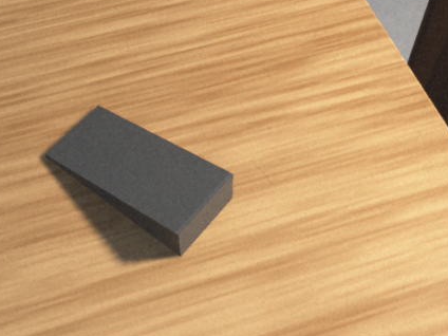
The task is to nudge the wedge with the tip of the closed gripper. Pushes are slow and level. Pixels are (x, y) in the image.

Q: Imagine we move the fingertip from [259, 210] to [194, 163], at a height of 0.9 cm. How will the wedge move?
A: It slides, and turns counterclockwise by about 30° (seen from above).
